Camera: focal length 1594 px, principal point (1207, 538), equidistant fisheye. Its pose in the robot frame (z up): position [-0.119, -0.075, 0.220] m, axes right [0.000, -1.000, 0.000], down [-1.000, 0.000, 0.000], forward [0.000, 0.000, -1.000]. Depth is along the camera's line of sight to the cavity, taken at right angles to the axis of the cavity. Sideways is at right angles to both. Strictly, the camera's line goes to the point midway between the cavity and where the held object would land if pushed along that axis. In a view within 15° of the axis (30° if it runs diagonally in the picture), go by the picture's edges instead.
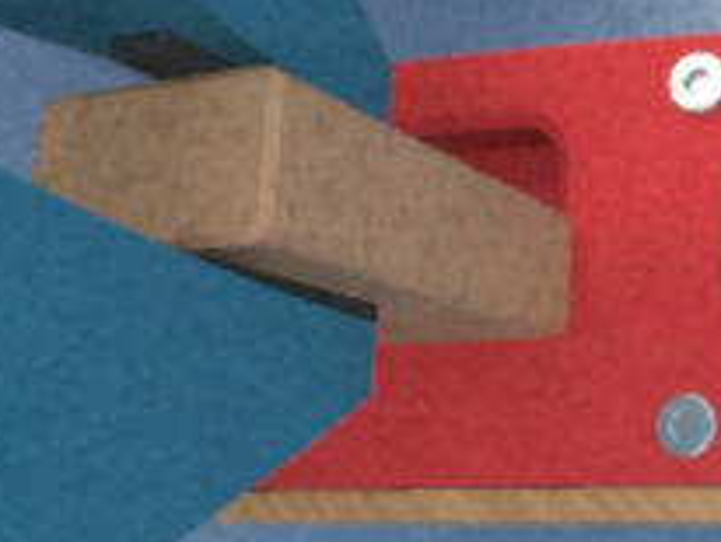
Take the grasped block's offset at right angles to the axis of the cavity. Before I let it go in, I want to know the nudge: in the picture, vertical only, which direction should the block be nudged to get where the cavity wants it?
Up
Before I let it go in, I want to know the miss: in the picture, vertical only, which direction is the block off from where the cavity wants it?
Down
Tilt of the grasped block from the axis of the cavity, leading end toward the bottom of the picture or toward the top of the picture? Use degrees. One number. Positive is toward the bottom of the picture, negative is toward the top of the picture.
0
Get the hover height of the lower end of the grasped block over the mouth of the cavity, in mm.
0.2 mm
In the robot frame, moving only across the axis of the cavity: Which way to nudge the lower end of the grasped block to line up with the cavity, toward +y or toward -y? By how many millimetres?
+y, 5.5 mm
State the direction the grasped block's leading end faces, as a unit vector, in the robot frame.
[0.00, 0.00, -1.00]
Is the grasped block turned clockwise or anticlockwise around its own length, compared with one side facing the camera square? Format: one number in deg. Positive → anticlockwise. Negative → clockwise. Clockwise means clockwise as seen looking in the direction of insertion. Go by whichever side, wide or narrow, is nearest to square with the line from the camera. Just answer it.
19
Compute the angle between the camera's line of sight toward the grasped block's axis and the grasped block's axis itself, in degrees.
28°
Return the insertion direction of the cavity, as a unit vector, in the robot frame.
[0.00, 0.00, -1.00]
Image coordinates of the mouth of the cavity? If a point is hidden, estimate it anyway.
(427, 216)
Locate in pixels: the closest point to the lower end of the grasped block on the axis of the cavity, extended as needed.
(426, 215)
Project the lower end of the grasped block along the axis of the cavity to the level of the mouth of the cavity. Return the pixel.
(469, 280)
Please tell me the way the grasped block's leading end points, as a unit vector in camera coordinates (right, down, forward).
[0.00, 0.00, 1.00]
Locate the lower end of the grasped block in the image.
(468, 280)
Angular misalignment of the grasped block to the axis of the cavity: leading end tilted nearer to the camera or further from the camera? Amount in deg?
0°
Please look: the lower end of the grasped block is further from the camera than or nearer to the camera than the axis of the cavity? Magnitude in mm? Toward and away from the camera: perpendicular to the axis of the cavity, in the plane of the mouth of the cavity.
Nearer, 7.6 mm
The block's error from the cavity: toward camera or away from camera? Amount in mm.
Toward camera, 7.6 mm.
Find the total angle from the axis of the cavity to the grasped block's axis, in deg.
0°
